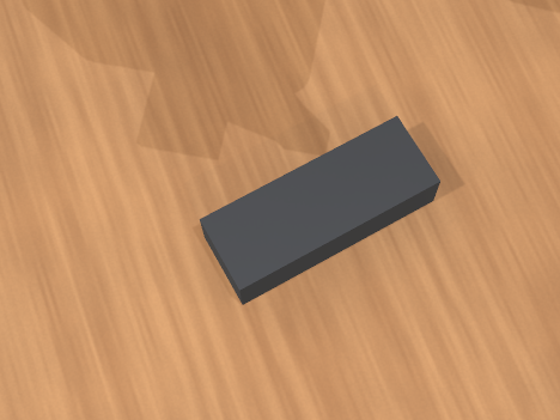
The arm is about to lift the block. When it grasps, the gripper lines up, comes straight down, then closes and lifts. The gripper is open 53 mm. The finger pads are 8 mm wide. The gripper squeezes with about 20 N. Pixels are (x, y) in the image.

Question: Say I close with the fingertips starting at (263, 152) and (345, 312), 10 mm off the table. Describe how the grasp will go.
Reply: It's held firmly, and lifts cleanly.
